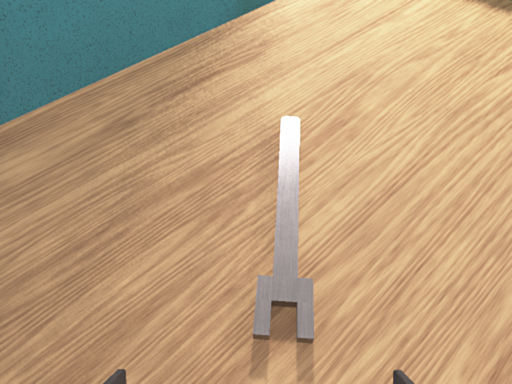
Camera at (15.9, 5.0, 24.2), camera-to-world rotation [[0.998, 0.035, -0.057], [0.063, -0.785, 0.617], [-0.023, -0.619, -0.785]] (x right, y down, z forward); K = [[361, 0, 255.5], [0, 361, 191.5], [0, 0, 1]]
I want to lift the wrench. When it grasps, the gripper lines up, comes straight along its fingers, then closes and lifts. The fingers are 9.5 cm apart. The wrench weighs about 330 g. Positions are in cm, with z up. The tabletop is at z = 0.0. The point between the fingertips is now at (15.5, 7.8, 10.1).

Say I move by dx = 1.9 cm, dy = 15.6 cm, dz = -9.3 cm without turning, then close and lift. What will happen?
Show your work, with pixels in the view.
Open fingertips: (237, 194) and (353, 193)
Their height above the table: 0.7 cm
Way in: clear.
The fingers overlap it by 0.8 cm from their tips.
Width at the pads: 1.8 cm
Once gripped, the pads press on it about 5° from head-on.
Weight: about 330 g
Center of mass: (287, 215)
The pads can hold that.
Answer: It's held firmly, and lifts cleanly.
